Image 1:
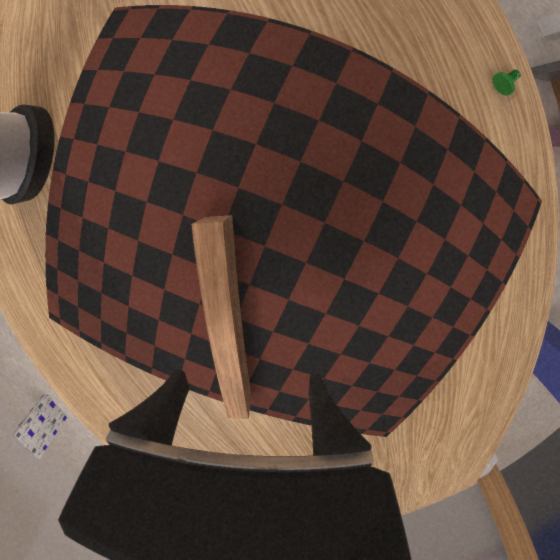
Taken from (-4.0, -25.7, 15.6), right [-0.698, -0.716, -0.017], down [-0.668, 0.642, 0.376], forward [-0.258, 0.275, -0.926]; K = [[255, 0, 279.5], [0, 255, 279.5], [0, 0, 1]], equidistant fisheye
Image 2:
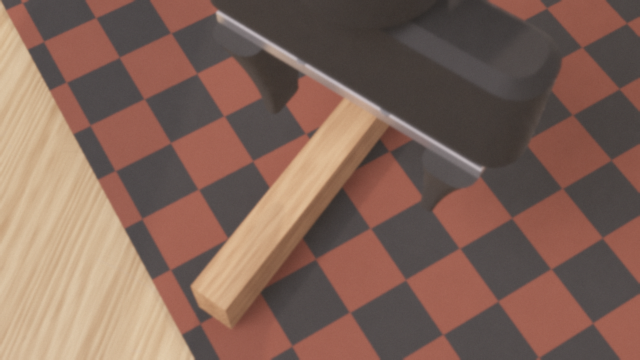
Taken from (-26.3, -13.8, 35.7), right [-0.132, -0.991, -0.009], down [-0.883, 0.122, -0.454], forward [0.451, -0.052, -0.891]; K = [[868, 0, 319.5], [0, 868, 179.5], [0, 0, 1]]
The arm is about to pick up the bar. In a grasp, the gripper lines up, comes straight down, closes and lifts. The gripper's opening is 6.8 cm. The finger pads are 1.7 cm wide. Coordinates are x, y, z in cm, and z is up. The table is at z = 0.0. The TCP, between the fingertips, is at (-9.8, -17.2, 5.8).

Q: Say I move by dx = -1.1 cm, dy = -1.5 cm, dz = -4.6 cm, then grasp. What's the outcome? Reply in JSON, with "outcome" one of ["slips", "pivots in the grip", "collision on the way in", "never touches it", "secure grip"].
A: {"outcome": "collision on the way in"}
